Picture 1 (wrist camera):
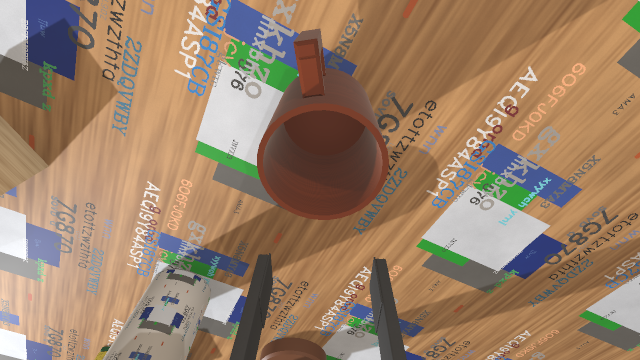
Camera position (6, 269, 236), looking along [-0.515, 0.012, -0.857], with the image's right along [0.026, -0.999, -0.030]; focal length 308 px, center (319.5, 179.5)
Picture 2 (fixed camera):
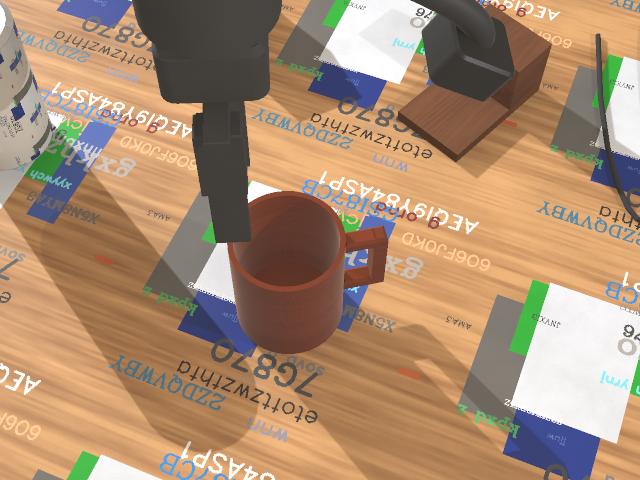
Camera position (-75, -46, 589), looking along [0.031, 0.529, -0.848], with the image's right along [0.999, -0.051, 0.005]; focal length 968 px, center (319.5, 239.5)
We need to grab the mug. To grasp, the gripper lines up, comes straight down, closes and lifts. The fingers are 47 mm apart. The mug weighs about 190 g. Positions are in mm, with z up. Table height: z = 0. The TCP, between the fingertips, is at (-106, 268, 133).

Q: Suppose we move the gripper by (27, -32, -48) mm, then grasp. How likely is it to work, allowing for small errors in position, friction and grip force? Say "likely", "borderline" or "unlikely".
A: borderline

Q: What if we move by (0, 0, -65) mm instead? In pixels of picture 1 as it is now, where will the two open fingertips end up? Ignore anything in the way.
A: (288, 193) and (360, 195)

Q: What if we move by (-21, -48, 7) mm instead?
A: (371, 314) and (468, 317)

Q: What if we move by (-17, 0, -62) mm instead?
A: (288, 217) and (358, 219)

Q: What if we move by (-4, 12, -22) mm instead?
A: (257, 240) and (343, 244)
